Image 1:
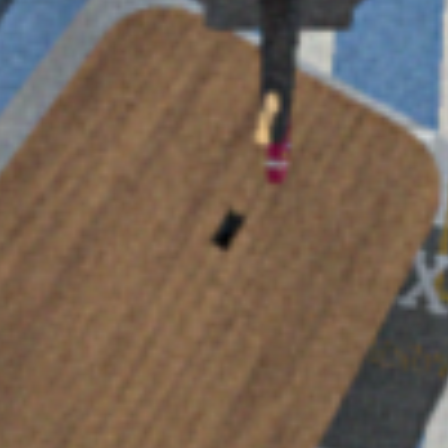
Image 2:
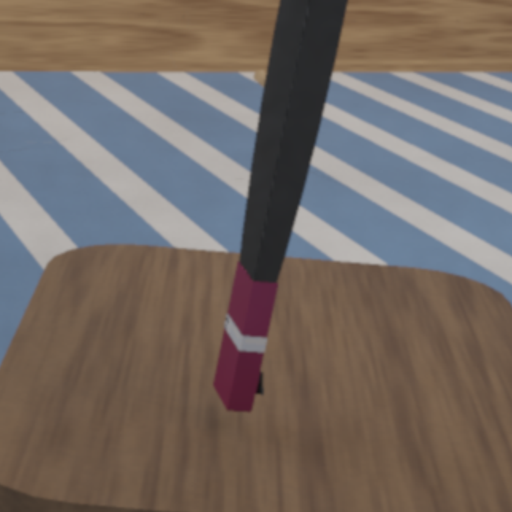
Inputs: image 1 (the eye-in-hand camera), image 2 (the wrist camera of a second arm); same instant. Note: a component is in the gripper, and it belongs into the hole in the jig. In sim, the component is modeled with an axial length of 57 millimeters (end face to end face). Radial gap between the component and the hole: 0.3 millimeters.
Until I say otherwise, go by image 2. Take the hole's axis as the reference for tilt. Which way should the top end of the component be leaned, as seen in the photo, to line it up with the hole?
Left
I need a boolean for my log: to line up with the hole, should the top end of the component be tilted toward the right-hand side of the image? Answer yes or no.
no
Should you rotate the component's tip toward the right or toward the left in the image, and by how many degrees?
Toward the right, 6°
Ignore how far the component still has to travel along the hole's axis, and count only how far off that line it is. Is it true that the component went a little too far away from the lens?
No
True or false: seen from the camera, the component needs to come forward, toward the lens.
False
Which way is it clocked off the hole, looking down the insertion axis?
Counterclockwise
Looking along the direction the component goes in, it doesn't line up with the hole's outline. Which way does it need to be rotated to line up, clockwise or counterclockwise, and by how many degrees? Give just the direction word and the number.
clockwise 16
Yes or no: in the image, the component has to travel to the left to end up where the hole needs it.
No
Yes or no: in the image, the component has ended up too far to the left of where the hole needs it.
Yes
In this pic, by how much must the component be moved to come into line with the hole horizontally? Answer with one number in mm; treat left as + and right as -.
-1.3 mm
